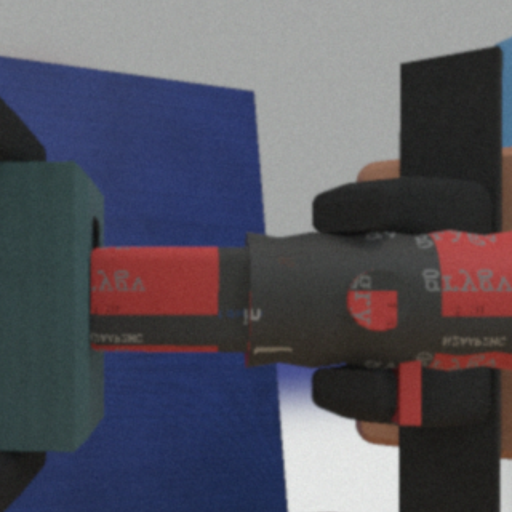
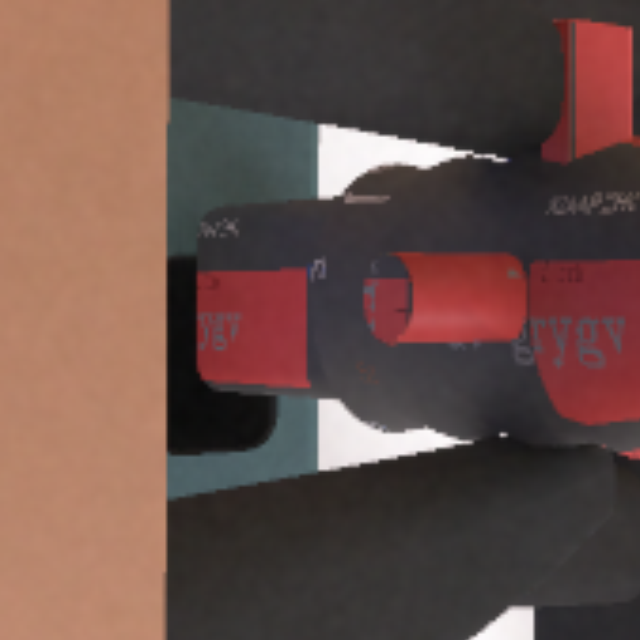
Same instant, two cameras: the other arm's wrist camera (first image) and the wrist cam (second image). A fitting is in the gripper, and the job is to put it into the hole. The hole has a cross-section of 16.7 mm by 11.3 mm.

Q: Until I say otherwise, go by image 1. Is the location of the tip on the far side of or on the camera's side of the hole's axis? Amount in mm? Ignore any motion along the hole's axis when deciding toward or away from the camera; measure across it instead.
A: Camera's side, 3.5 mm

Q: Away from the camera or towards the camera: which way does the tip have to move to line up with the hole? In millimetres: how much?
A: Away, 3.5 mm

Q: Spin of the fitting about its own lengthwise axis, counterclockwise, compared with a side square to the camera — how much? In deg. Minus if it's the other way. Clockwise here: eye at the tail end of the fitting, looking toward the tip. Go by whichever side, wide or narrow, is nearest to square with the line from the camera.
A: -1

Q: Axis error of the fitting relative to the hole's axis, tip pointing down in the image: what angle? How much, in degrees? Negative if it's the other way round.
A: 0

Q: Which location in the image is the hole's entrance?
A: (96, 270)

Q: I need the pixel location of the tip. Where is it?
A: (94, 299)

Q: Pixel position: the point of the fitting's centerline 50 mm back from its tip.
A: (418, 300)

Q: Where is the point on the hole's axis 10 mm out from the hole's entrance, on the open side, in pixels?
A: (156, 270)

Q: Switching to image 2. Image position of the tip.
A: (251, 298)

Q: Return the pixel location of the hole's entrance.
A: (214, 353)

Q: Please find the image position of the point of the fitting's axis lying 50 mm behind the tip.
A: (606, 297)

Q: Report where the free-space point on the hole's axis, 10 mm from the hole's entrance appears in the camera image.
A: (270, 356)

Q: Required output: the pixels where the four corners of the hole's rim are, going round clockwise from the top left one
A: (152, 257), (274, 259), (273, 445), (151, 453)

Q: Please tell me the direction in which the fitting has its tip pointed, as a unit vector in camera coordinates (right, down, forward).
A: [-0.69, 0.02, 0.72]

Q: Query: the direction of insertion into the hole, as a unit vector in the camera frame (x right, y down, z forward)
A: [-0.69, 0.01, 0.72]

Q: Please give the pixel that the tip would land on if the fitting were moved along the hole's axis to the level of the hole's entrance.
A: (251, 298)

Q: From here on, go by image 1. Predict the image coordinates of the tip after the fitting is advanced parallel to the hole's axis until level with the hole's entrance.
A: (93, 299)
